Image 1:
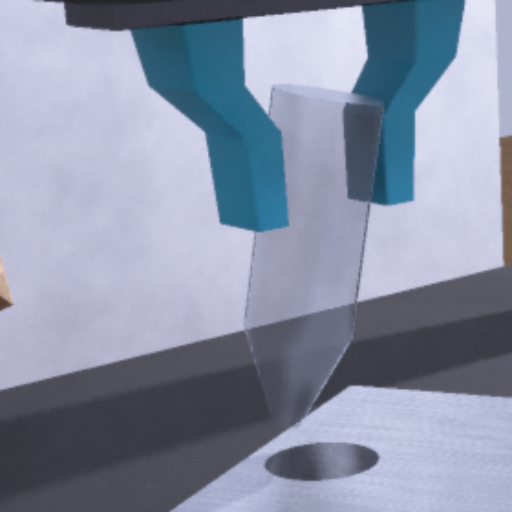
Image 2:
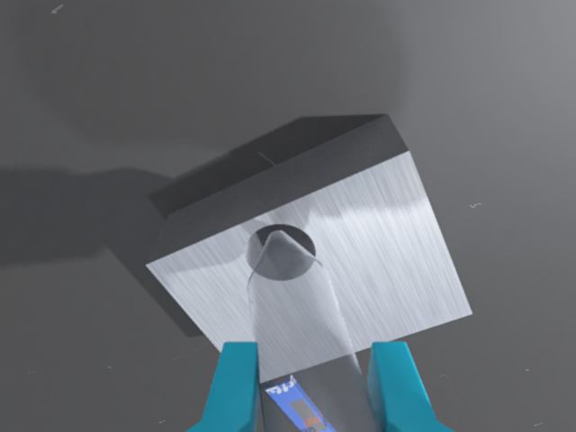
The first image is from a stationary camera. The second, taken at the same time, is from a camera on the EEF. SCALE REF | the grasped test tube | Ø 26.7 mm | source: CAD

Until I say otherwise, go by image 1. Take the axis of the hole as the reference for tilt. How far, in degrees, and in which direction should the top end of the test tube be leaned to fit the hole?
11° to the left
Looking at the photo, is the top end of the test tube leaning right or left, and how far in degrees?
Right, 11°
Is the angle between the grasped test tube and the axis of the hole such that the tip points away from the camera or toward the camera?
Toward
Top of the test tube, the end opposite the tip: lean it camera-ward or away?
Camera-ward
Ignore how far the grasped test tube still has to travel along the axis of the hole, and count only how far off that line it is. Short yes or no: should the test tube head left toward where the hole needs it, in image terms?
No
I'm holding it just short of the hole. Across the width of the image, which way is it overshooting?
To the left.
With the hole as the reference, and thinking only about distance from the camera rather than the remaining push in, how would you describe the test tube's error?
Further from the camera than the target
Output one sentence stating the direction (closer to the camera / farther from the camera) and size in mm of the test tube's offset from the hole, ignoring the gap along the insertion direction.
The test tube is 10 mm farther from the camera.
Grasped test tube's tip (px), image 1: [286, 424]
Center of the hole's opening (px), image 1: [322, 460]
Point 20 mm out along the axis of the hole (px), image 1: [316, 383]
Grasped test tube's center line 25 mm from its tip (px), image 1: [298, 327]
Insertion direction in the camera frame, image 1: [0.02, 0.94, 0.34]
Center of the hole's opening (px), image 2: [280, 253]
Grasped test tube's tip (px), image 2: [277, 237]
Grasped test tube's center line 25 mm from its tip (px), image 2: [288, 286]
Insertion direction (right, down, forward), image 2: [0.01, -0.52, 0.85]
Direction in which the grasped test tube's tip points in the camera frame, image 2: [-0.17, -0.59, 0.79]
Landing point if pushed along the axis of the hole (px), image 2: [278, 226]
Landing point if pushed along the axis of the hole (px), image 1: [288, 450]
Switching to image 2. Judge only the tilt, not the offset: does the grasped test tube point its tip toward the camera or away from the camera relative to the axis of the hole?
Toward
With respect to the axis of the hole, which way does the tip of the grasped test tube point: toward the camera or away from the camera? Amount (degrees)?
5 deg toward
